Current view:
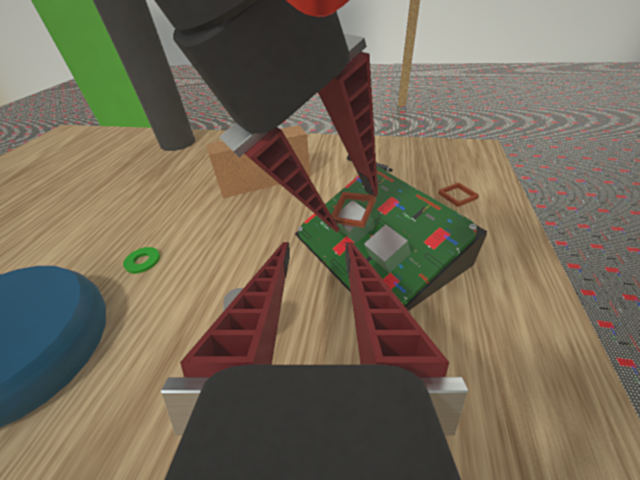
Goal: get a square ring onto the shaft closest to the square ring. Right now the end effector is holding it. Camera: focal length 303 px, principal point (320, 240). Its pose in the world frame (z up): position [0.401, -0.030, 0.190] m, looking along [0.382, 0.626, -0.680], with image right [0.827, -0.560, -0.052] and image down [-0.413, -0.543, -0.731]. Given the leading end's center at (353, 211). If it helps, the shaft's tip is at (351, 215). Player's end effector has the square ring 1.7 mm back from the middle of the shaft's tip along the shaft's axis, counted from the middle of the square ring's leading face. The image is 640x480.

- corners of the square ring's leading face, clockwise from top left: (344, 195), (376, 199), (364, 227), (331, 222)
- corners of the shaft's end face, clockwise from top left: (332, 217), (352, 200), (370, 213), (349, 231)
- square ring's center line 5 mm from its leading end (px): (352, 207)
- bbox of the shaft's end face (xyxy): [332, 200, 370, 231]
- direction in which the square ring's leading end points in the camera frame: [0.32, 0.55, 0.77]
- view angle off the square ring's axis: 42°
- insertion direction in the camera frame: [0.36, 0.53, 0.77]
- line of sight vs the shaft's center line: 40°
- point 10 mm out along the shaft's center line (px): (347, 208)
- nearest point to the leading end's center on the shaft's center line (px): (350, 214)
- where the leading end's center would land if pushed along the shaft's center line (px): (354, 212)
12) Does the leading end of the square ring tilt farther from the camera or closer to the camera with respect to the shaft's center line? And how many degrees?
1° closer
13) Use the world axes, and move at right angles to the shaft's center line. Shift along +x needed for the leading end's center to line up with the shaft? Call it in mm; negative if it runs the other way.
-3.8
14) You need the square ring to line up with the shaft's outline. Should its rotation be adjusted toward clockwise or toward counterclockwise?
It should be adjusted toward clockwise.
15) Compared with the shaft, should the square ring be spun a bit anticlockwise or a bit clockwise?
clockwise
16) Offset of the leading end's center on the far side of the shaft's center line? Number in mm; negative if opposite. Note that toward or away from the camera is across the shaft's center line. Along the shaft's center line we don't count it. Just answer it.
1.6
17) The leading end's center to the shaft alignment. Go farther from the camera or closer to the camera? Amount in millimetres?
1.6 mm closer
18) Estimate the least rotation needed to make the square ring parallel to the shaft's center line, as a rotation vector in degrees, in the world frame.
[0, -3, 0]
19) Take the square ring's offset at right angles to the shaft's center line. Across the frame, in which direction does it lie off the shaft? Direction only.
right
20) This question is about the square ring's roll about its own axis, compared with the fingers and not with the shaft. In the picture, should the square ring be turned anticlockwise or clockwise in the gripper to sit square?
clockwise
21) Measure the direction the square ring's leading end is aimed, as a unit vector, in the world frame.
[0.33, 0.00, -0.94]
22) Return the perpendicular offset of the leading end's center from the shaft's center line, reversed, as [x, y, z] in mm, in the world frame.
[-3.8, -0.1, -1.5]
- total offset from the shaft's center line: 4.1 mm
